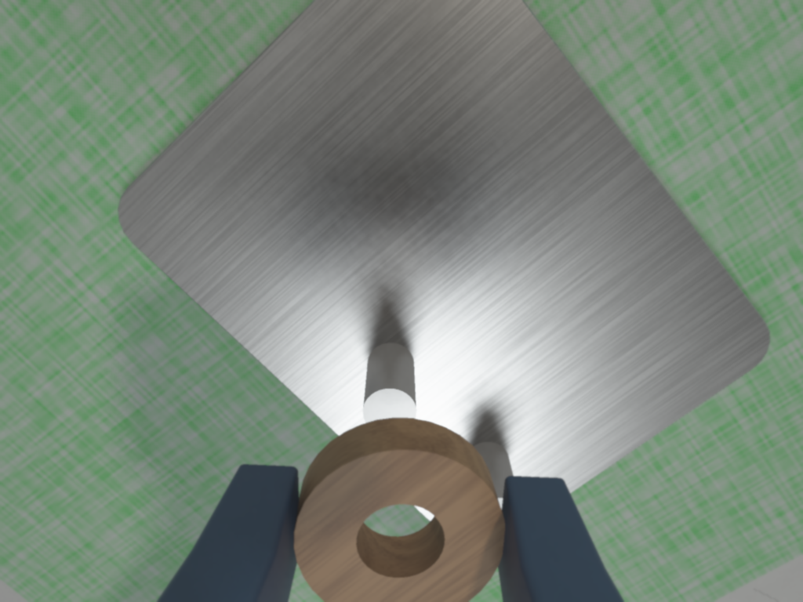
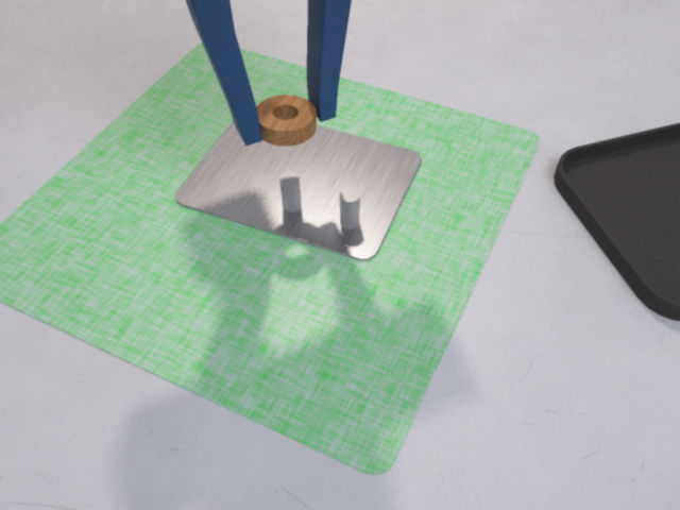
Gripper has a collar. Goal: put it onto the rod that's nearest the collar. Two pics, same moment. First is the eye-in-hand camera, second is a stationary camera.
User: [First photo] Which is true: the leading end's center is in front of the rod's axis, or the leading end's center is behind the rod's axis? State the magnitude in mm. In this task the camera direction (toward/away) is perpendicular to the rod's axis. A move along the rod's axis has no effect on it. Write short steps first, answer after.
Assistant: The first photo: leading end at [397, 502], rod at [389, 412]
The second photo: leading end at [286, 127], rod at [289, 177]
Let g be the gap along the axis, d the offset away from the first photo's camera, and s the offset to the right in the first photo
s ≈ 1.7 mm
In the first photo it looks 14.9 mm out along the axis: 0.51 g + 0.86 d - 0.01 s = 14.9
In the second photo it looks 26.6 mm out along the axis: 0.73 g - 0.65 d + 0.22 s = 26.6
Solving: g = 33.6 mm, d = -2.6 mm
Answer: 2.6 mm in front
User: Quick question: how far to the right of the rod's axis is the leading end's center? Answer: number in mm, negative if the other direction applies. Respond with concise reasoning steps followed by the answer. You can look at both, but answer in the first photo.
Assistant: Leading end at [397, 502], rod at [389, 412]
Gap along the axis ≈ 33.7 mm
Pushed straight on, it lands at [397, 402]
Its miss has a component of 7.9 px to the right
Scale that way ≈ 4.68 px/mm
Offset = 7.9 / 4.68 = 1.7 mm
Answer: +1.7
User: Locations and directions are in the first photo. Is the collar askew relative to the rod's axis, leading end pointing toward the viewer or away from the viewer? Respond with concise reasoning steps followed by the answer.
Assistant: If it were straight, the collar would be seen about 38° from end-on
It's seen about 36° from end-on
Its rear end leans 38 - 36 = 2° toward the viewer, so its leading end points away from the viewer
Answer: Away
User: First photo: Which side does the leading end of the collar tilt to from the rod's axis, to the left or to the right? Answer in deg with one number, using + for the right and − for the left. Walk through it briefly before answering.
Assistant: Leading end at [397, 502]
10 mm back along its center line: [400, 541]
If it were straight, that would be at [397, 543]
The difference has a component of 3.3 px to the right
At about 6.47 px/mm, that's 3.3 / 6.47 = 0.5 mm
Its rear end leans asin(0.5 / 10) = 3° that way, so its leading end points to the left
Answer: -3
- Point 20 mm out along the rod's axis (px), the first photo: [388, 467]
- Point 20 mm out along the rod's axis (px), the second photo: [286, 151]
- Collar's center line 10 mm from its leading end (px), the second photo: [285, 112]
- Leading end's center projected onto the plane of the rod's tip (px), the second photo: [290, 173]
